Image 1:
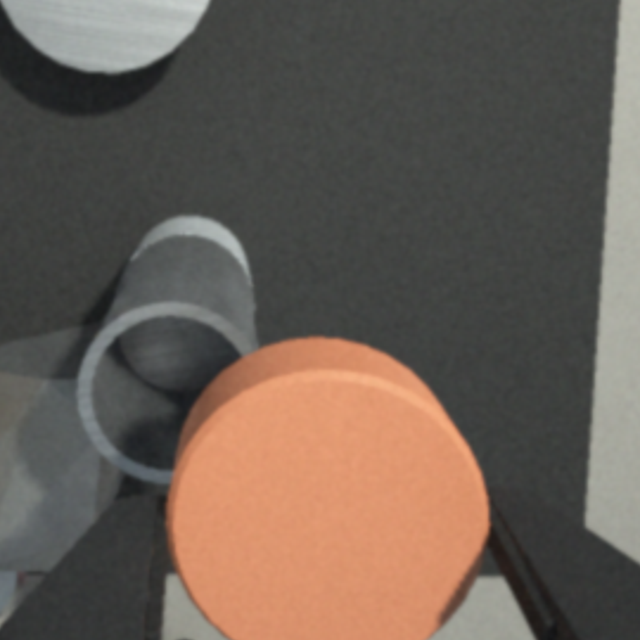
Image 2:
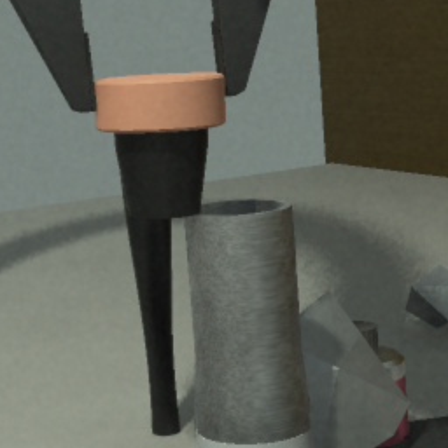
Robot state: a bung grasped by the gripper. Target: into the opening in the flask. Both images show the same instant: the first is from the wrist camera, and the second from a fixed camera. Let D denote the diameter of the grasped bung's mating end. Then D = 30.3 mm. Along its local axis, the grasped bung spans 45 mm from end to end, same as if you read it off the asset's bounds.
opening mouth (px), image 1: [171, 394]
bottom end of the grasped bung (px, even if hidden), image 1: [301, 402]
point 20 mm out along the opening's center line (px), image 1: [165, 437]
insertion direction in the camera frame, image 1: [0.00, -0.12, 0.99]
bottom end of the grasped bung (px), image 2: [164, 213]
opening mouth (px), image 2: [237, 207]
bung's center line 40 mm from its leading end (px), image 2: [159, 93]
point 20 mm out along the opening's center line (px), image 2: [233, 148]
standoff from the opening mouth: 0.6 mm
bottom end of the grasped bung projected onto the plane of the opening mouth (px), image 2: [164, 215]
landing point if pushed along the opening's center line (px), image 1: [301, 401]
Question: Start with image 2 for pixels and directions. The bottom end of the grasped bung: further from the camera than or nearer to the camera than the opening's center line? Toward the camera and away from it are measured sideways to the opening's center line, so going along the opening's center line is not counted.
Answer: nearer
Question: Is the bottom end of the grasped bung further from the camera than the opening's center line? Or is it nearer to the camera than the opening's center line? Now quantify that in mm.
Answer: nearer, 5.1 mm
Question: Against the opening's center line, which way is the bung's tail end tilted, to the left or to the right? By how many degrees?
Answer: right, 2.1 degrees
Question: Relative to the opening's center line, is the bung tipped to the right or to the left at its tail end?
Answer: right
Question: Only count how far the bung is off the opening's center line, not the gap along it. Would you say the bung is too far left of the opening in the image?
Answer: Yes
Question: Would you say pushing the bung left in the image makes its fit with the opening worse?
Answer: Yes
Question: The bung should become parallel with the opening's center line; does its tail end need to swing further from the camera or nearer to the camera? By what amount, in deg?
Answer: nearer, 0.8 degrees
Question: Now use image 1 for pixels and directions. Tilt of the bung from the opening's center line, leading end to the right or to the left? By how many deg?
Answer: right, 2.2 degrees
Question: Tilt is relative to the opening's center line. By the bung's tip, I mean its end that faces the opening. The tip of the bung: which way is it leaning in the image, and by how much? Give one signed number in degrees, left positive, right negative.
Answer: -2.2°
